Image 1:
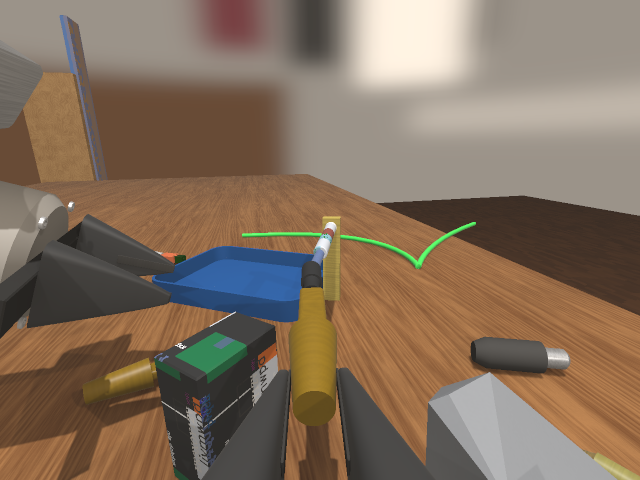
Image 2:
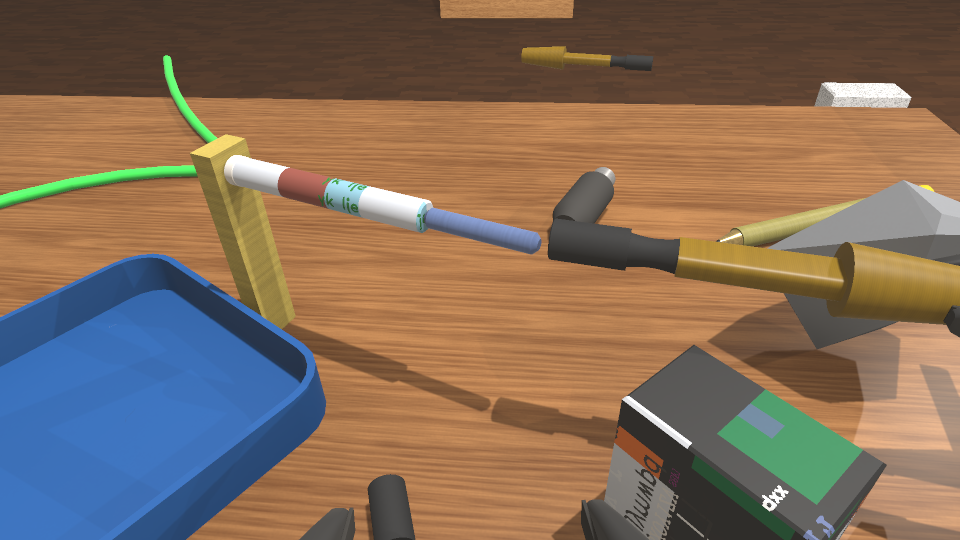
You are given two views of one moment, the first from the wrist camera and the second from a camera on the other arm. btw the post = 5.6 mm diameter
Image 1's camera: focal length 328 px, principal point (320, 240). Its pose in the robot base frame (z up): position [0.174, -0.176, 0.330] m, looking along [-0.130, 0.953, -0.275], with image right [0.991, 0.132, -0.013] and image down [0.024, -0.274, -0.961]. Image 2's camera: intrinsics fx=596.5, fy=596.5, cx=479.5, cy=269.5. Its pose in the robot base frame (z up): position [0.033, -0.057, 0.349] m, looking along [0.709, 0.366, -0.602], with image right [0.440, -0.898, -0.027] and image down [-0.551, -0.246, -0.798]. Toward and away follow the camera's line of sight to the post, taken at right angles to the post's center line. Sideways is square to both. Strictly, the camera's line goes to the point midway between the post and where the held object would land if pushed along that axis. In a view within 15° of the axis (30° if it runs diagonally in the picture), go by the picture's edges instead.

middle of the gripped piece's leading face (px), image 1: (311, 269)
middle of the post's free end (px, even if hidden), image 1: (312, 272)
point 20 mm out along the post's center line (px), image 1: (305, 287)
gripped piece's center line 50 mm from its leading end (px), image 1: (312, 317)
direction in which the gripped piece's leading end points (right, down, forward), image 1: [-0.03, -0.27, 0.96]
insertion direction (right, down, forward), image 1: [0.13, -0.27, 0.95]
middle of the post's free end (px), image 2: (539, 244)
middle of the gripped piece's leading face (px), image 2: (551, 238)
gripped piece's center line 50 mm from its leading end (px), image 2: (774, 270)
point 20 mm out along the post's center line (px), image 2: (619, 264)
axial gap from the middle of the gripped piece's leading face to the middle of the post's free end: 3 mm
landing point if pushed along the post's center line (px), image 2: (539, 236)
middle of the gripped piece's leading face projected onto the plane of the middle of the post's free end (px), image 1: (312, 267)
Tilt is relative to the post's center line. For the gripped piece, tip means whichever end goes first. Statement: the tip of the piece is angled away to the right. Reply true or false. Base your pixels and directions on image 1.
false
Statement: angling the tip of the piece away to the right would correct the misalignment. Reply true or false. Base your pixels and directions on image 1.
true
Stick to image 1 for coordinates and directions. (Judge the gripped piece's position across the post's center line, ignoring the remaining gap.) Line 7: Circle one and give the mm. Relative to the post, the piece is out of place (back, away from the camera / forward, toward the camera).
Forward, toward the camera, 2 mm
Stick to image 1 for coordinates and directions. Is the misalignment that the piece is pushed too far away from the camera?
No
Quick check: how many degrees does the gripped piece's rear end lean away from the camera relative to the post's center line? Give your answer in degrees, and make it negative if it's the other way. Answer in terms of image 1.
-3.7
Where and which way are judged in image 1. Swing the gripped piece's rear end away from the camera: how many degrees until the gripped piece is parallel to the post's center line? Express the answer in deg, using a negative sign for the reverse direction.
3.7
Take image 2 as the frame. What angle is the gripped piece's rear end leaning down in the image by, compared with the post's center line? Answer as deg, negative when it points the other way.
-5.5
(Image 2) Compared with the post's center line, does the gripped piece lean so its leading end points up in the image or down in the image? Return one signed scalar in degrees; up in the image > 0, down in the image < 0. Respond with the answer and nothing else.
-5.5
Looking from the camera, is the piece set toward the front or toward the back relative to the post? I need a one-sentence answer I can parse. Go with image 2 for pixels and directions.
It is set toward the front.
